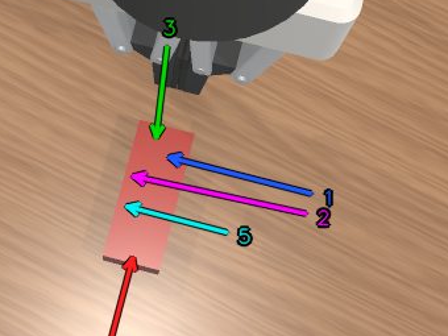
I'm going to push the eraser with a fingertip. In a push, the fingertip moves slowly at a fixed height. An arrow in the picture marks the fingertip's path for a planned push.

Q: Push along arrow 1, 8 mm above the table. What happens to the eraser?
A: It slides, and turns counterclockwise by about 30° (seen from above).
